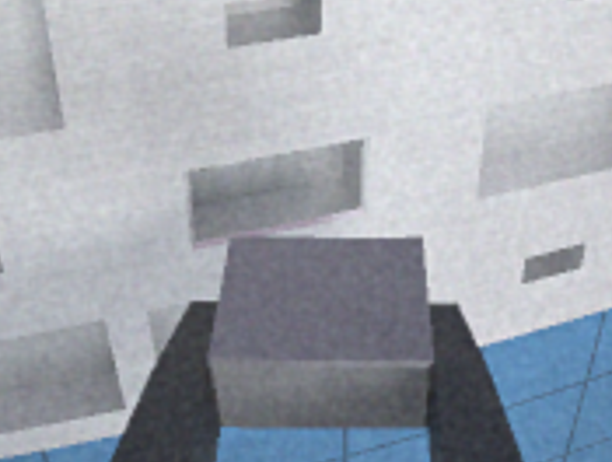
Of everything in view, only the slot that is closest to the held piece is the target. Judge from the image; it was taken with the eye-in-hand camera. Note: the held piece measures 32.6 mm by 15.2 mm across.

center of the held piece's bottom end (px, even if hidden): (327, 269)
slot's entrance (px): (280, 194)
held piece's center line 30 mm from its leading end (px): (321, 396)
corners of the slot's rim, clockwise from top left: (189, 175), (364, 142), (362, 211), (197, 245)
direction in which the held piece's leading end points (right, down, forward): [0.00, -0.52, 0.85]
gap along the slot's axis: 24 mm
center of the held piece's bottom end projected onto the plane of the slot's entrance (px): (287, 188)

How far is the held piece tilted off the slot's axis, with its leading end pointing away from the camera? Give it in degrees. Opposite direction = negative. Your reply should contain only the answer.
10

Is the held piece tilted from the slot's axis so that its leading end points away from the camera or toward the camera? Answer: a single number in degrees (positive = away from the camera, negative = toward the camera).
10

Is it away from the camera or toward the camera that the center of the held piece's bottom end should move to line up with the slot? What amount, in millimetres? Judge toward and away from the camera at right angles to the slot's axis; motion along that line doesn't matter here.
away, 1 mm

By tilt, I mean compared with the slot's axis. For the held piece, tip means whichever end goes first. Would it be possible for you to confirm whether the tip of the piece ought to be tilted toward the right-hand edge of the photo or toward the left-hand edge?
It ought to be tilted toward the left-hand edge.

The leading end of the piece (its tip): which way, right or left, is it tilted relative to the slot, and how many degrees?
Right, 18°
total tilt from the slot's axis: 20°
